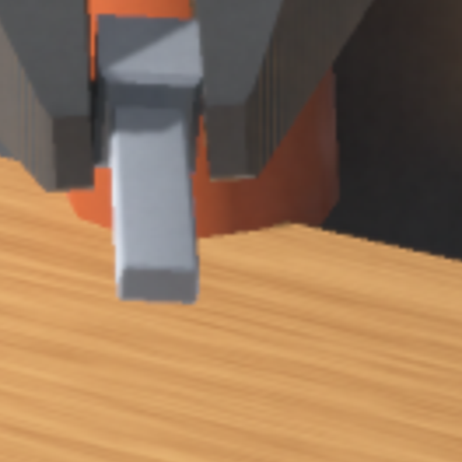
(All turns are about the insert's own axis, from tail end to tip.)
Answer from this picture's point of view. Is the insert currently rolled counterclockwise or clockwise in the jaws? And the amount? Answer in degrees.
Clockwise, 8°
